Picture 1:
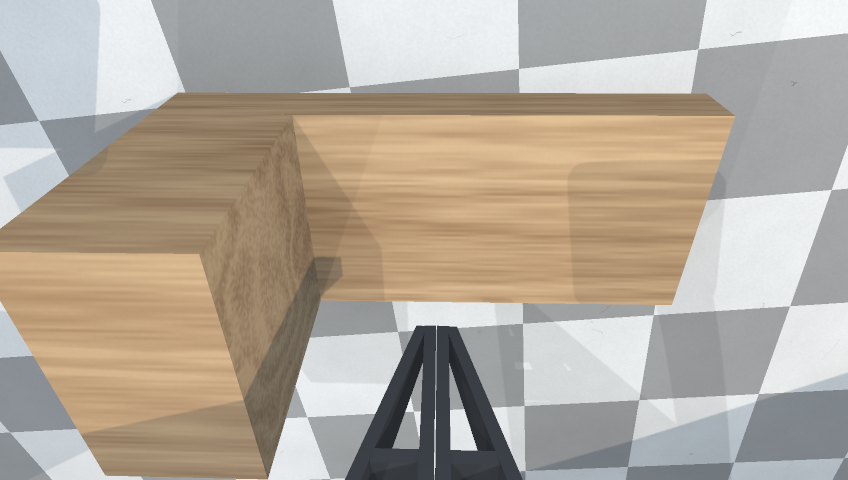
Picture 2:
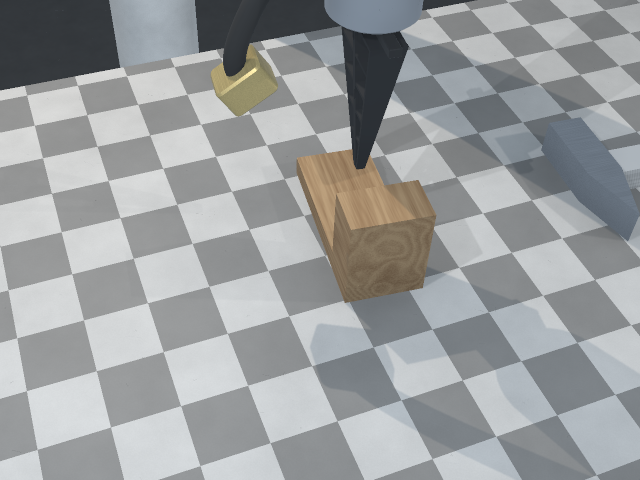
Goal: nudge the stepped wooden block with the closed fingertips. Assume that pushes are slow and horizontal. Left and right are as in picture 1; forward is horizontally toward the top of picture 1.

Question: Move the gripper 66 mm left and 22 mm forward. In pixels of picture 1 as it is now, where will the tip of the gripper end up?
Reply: (61, 239)

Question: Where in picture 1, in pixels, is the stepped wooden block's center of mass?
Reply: (340, 237)

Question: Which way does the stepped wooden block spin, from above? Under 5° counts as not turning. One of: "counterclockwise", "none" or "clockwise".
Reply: counterclockwise
